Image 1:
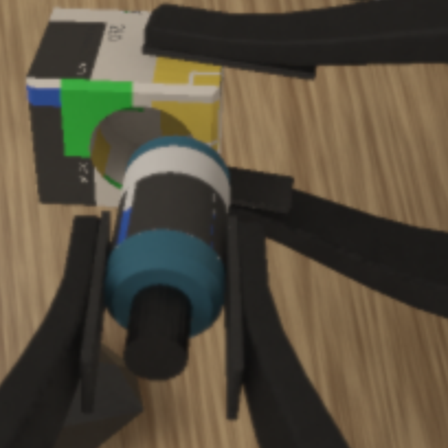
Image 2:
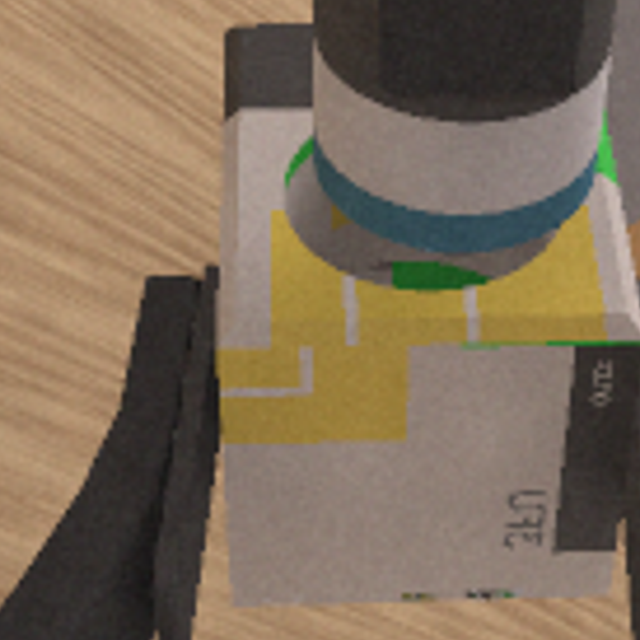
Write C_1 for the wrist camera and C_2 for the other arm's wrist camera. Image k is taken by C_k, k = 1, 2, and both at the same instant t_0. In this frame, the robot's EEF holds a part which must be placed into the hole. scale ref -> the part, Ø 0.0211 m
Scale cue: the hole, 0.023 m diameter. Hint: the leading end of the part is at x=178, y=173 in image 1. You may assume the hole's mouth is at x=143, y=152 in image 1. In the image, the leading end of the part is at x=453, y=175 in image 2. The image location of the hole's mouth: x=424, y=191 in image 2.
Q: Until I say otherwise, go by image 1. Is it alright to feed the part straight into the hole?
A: No. Shift the part 7.9 mm left and 2.6 mm away from the camera. Then push it straight in.
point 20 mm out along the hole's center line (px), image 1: x=132, y=211
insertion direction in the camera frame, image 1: [0.08, -0.58, 0.81]
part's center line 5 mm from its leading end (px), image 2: x=456, y=124
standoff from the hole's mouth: 8.8 mm
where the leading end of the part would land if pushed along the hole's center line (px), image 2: x=449, y=261
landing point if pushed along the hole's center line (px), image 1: x=181, y=148
